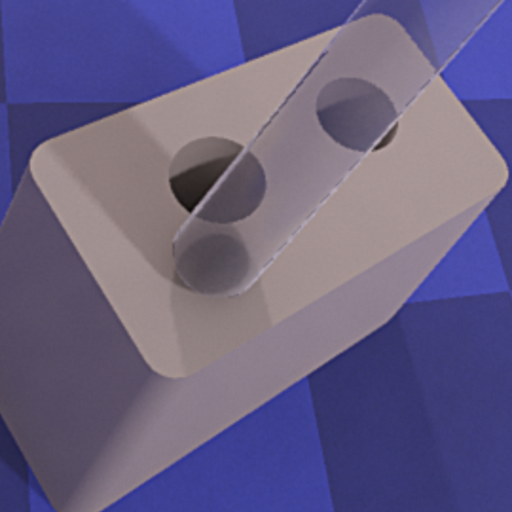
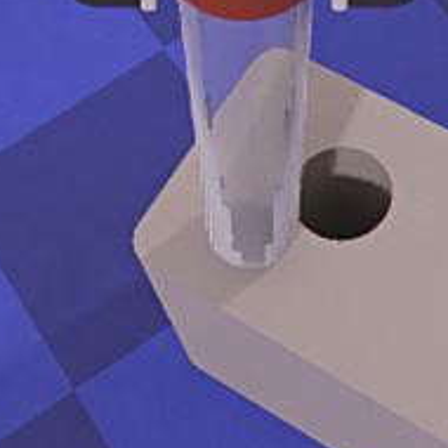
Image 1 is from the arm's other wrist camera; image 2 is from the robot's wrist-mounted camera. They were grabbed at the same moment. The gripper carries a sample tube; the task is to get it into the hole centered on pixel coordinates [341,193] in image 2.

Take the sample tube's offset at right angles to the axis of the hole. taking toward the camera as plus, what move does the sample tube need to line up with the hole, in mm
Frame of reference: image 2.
-1.7 mm
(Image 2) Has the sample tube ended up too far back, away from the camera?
No
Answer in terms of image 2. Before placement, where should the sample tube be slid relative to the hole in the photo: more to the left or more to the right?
It should be slid more to the right.
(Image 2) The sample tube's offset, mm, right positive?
-12.1 mm
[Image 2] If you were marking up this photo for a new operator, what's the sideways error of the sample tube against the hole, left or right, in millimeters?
Left, 12.1 mm
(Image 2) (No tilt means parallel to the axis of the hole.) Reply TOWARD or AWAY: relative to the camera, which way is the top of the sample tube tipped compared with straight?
TOWARD
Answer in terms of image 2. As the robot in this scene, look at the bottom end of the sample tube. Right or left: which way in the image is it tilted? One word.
left
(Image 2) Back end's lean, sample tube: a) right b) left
a
